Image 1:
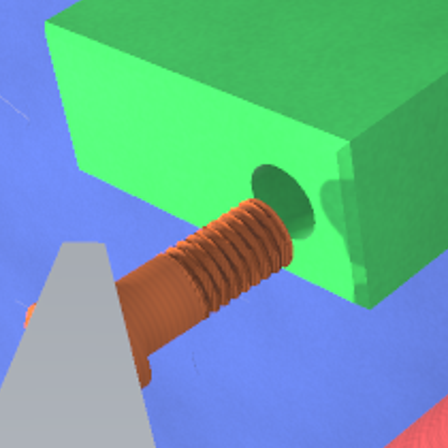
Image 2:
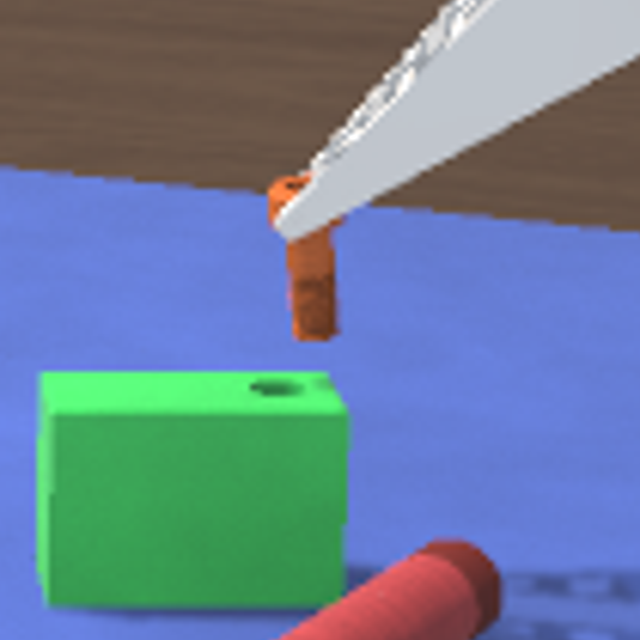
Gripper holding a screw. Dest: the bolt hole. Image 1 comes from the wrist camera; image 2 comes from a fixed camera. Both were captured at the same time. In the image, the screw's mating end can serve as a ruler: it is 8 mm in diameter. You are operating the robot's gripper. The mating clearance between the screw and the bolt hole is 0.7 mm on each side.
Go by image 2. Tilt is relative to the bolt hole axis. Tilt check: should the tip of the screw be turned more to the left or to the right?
left
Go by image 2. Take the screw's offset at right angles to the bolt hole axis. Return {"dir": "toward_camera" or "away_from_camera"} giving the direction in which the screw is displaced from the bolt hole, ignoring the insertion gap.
{"dir": "away_from_camera"}
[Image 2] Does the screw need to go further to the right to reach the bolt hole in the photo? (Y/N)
N
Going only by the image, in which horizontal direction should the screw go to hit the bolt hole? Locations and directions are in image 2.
Leftward
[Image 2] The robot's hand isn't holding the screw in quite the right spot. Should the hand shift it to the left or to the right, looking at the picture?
It should shift it to the left.
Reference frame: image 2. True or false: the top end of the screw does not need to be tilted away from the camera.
False
